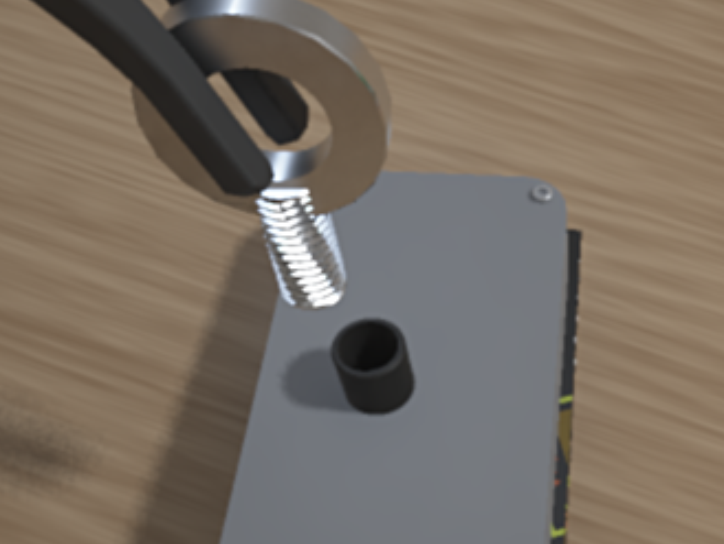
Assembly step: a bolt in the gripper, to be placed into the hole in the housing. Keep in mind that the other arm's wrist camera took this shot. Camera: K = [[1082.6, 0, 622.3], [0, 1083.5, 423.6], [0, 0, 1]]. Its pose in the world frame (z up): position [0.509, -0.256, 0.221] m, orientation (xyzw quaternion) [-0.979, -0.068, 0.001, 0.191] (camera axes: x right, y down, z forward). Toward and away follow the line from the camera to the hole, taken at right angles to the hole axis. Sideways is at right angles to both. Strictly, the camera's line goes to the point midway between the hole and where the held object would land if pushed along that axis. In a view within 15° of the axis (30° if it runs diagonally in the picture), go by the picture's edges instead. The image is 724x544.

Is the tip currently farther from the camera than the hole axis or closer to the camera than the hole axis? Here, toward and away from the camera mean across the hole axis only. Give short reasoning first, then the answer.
Tip at (315, 288), hole at (368, 346)
Gap along the axis ≈ 29.2 mm
Pushed straight in, it lands at (350, 390)
Its miss has a component of 37.0 px closer to the camera
Scale that way ≈ 4.53 px/mm
Offset = 37.0 / 4.53 = 8.2 mm
Final answer: closer
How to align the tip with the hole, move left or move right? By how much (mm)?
5.3 mm right
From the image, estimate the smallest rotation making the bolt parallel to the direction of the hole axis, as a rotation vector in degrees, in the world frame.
[7, 1, 0]
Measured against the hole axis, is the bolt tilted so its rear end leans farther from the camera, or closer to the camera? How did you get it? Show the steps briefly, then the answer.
Tip at (315, 288)
30 mm back along its center line: (271, 128)
If it were straight, that would be at (266, 146)
The difference has a component of 17.9 px farther from the camera
At about 5.37 px/mm, that's 17.9 / 5.37 = 3.3 mm
Its rear end leans asin(3.3 / 30) = 6° that way, so its tip points closer to the camera
Final answer: farther
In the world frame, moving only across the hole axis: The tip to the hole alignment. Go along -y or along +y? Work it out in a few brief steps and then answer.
Move right ≈ 5.3 mm, along [0.88, 0.48, -0.06]
Move farther from the camera ≈ 8.2 mm, along [-0.48, 0.86, -0.14]
y: 5.3 × 0.48 + 8.2 × 0.86 = 9.6 mm
Final answer: +y
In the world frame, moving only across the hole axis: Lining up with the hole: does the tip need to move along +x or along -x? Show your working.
Move right ≈ 5.3 mm, along [0.88, 0.48, -0.06]
Move farther from the camera ≈ 8.2 mm, along [-0.48, 0.86, -0.14]
x: 5.3 × 0.88 + 8.2 × -0.48 = 0.7 mm
Final answer: +x
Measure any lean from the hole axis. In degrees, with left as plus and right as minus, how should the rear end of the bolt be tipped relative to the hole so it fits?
+2°
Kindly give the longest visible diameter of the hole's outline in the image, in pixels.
62
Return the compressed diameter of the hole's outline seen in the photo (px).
49
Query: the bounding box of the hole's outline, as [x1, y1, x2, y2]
[337, 321, 398, 371]
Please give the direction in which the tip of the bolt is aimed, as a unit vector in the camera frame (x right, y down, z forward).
[-0.03, 0.61, 0.79]
